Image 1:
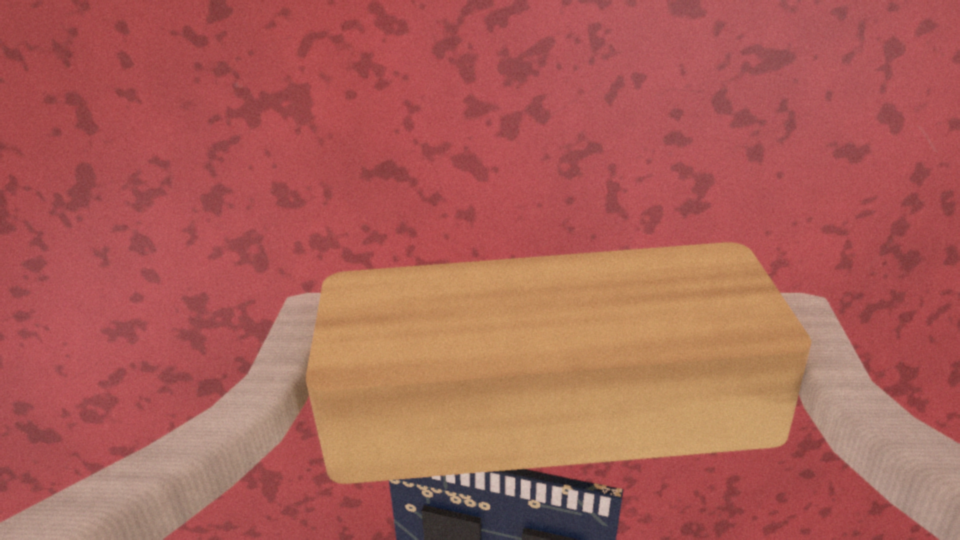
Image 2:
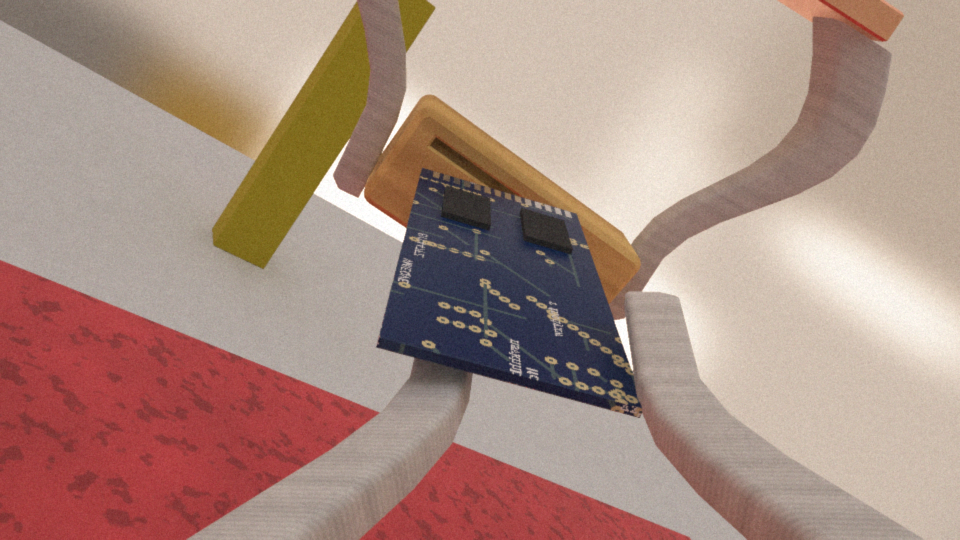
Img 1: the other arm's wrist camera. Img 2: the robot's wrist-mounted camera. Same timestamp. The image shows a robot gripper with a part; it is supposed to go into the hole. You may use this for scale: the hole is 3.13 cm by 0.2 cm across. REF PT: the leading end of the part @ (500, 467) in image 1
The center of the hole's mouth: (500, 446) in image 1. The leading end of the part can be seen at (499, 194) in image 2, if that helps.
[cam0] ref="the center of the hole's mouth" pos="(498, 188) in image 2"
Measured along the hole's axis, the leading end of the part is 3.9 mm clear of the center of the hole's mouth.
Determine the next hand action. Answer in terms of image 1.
Twist the part 19° clockwise, as seen from its rear end. Then slide it straight in.

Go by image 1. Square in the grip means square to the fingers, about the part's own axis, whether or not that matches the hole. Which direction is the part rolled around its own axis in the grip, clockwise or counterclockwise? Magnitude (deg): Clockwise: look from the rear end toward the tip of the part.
20° clockwise

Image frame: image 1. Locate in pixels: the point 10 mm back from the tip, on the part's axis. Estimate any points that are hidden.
(500, 516)

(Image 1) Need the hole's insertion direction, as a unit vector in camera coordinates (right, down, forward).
[-0.05, -0.83, -0.56]

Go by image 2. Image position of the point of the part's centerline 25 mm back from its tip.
(502, 241)

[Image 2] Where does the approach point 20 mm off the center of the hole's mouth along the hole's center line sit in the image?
(506, 221)

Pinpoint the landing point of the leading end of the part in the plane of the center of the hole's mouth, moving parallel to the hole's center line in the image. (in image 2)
(497, 188)

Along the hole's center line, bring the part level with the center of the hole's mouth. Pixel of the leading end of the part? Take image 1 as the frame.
(499, 446)
